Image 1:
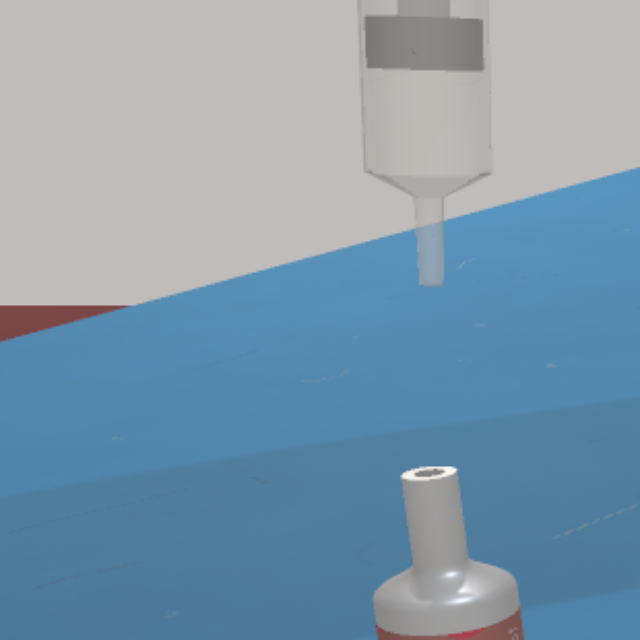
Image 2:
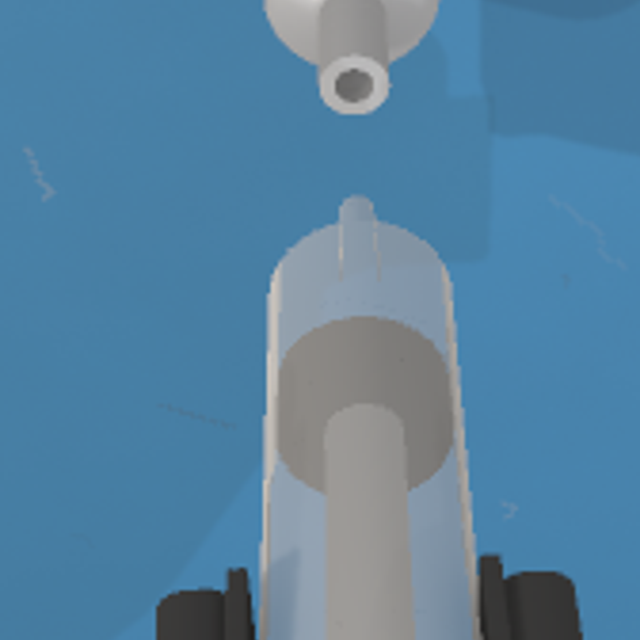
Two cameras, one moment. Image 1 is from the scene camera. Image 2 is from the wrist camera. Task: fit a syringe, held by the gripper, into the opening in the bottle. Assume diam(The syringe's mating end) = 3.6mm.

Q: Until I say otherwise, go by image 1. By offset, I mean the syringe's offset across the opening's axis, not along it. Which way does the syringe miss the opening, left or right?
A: right
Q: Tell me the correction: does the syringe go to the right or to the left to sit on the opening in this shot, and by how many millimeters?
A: To the left, 3 millimeters
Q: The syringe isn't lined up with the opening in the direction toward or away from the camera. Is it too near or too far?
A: Too far
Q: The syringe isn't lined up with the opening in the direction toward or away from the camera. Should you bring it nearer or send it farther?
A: Nearer
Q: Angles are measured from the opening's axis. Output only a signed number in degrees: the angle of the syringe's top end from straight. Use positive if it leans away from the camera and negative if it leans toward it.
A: 2
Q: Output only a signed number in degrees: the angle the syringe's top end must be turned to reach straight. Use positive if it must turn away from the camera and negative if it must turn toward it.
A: -2
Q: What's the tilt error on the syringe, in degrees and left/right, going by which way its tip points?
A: 6° left
